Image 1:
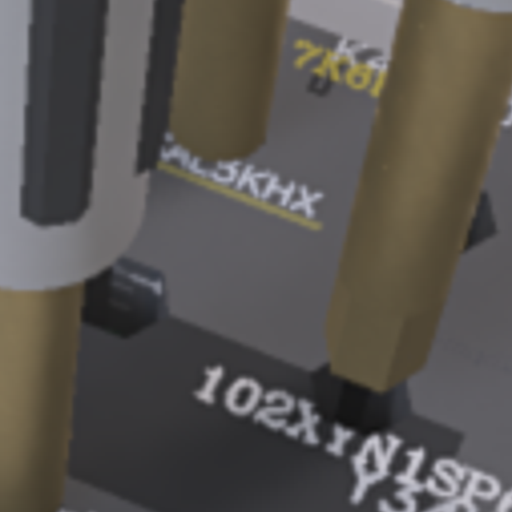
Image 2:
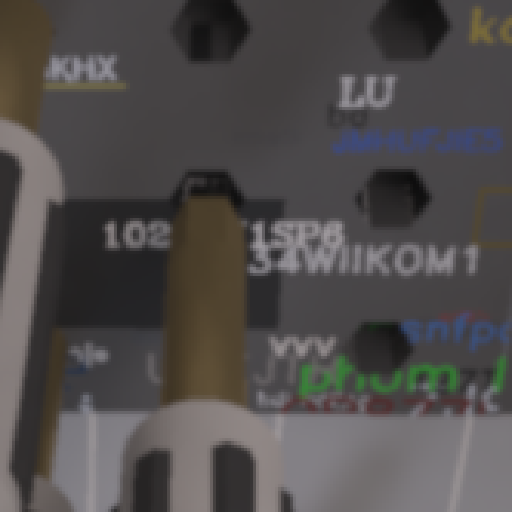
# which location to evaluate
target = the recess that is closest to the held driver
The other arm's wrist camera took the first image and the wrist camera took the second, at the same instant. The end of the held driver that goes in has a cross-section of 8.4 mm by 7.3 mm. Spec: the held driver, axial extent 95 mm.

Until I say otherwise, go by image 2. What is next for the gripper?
It's lined up and straight, so push it straight in.
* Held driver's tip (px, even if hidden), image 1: (372, 351)
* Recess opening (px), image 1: (361, 392)
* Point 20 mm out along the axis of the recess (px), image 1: (406, 231)
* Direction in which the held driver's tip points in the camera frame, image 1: [-0.08, 0.51, 0.85]
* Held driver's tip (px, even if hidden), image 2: (206, 224)
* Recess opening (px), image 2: (207, 199)
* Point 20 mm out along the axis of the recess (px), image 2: (205, 294)
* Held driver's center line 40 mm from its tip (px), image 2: (202, 439)
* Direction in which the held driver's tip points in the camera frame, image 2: [0.08, -0.68, 0.73]
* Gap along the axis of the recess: 5.5 mm
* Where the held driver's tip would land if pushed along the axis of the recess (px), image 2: (207, 199)
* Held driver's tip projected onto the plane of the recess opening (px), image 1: (361, 392)
